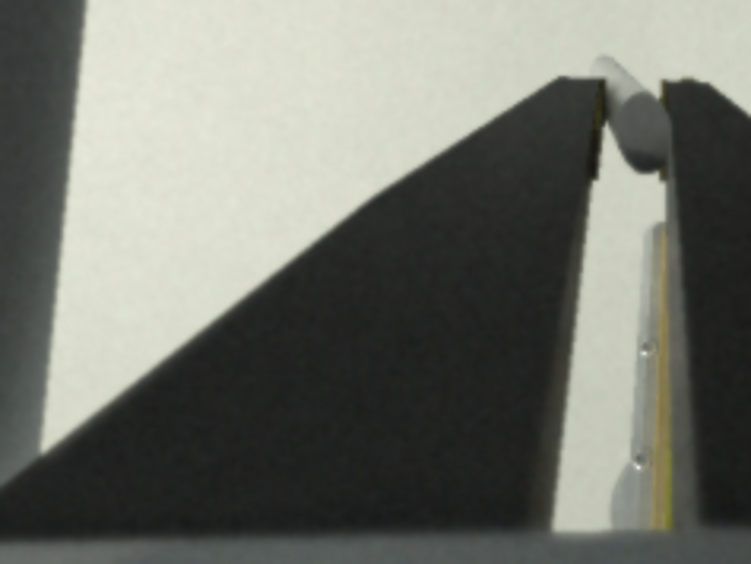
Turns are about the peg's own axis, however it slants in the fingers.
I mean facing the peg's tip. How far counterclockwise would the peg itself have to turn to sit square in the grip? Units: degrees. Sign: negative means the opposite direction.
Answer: 10
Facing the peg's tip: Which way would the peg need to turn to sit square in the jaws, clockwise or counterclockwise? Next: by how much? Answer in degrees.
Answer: counterclockwise, 10°
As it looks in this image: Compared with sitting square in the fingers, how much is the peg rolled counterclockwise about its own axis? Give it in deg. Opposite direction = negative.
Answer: 10
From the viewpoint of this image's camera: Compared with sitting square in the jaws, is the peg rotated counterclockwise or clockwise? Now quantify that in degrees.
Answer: counterclockwise, 10°
